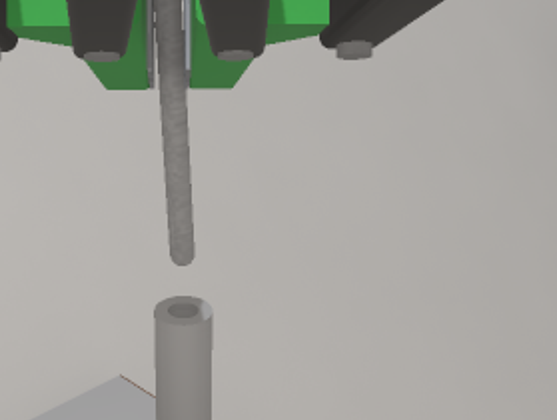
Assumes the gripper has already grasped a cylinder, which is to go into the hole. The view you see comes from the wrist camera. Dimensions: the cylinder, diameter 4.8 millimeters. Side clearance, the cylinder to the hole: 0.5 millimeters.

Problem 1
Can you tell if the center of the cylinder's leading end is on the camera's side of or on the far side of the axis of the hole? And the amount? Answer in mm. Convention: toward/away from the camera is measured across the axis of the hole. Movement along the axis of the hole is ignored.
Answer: Far side, 12.1 mm
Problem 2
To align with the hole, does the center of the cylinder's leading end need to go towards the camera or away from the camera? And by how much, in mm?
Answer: Towards, 12.1 mm
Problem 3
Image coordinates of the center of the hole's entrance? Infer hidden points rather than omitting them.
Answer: [183, 310]
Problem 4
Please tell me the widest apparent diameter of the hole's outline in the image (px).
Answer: 31 px
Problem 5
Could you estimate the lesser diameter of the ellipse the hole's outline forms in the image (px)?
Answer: 16 px
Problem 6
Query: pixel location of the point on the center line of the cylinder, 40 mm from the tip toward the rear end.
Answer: [171, 63]
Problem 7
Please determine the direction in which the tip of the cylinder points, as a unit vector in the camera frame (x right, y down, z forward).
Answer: [0.05, 0.88, 0.47]
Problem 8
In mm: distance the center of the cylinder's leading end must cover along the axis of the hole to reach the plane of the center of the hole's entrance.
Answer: 3.1 mm
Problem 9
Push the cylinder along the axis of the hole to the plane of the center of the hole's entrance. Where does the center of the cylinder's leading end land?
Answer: [182, 278]
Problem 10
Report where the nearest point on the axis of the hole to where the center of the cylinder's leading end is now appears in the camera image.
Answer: [183, 295]
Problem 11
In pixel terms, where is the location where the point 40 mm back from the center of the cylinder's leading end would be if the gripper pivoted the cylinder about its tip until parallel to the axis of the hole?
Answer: [182, 62]
